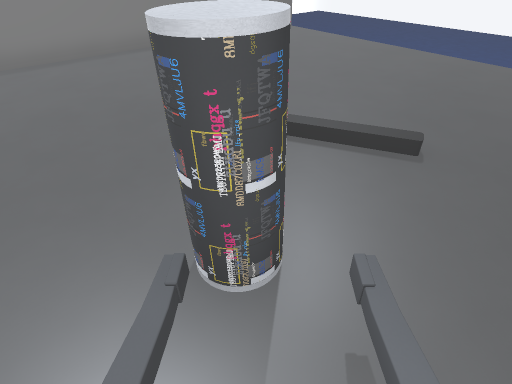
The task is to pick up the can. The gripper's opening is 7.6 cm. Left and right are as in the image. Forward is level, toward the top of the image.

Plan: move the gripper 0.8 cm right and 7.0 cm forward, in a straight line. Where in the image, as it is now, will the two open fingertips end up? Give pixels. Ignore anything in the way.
[218, 178] and [336, 177]

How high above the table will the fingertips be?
3.4 cm

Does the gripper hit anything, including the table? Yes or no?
Yes

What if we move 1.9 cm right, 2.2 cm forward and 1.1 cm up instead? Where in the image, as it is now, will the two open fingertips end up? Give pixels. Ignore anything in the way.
[229, 214] and [382, 213]

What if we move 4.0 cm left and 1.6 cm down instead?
[113, 284] and [265, 285]

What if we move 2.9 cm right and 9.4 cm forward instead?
[252, 158] and [360, 157]
